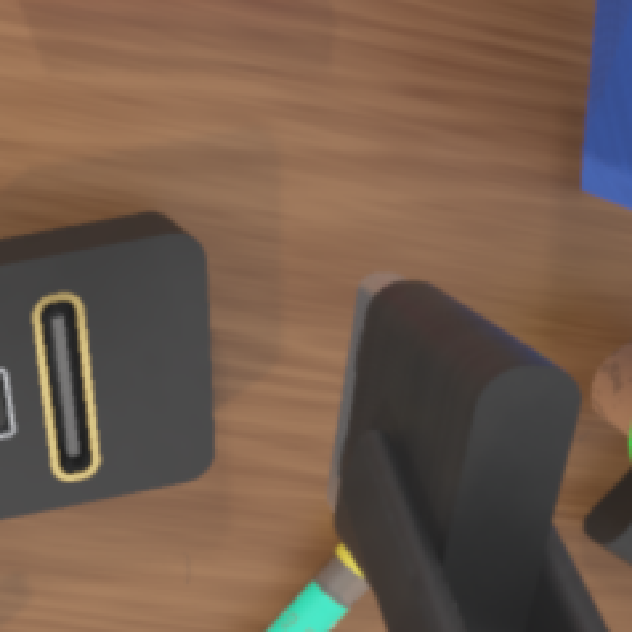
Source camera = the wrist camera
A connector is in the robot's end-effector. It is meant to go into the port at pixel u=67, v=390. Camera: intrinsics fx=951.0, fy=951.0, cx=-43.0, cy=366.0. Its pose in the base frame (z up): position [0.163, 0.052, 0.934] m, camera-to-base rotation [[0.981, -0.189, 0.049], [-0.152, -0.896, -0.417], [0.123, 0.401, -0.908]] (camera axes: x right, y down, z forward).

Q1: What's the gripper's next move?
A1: Tilt the connector's rear end 10° to the right and 3° toward the bottom of the picture, pivoting on its leading end. Roll it 9° anticlockwise, as seen from its rear end. Move the connector 30.4 mm to the left and 17.2 mm toward the bottom of the picture. Then slide it straight in.

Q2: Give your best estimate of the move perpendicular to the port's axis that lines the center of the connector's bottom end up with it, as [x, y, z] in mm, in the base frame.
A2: [-32.7, -12.3, 0.0]

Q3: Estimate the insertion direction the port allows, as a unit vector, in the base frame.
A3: [0.00, 0.00, -1.00]

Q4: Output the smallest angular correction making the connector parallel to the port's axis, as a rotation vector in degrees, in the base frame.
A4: [5, 9, 0]

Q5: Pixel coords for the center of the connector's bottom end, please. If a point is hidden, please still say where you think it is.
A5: (364, 396)

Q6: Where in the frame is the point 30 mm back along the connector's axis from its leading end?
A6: (465, 504)

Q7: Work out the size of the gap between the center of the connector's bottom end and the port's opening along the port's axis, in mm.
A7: 42.0 mm

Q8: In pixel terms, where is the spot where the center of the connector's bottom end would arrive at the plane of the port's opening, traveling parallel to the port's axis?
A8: (241, 293)
